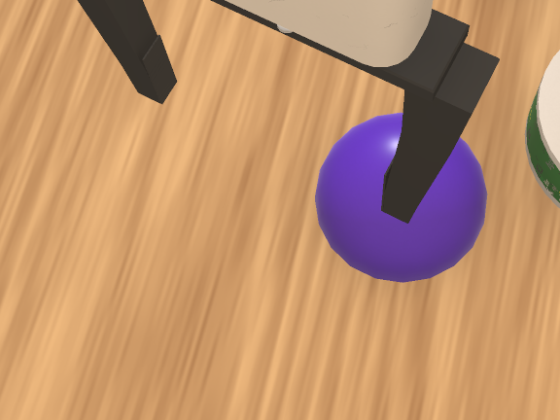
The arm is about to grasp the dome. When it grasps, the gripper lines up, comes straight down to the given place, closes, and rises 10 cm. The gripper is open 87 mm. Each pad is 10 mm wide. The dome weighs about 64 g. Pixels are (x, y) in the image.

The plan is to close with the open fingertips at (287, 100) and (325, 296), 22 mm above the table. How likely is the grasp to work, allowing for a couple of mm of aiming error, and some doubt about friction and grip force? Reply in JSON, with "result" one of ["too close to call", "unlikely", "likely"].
{"result": "unlikely"}
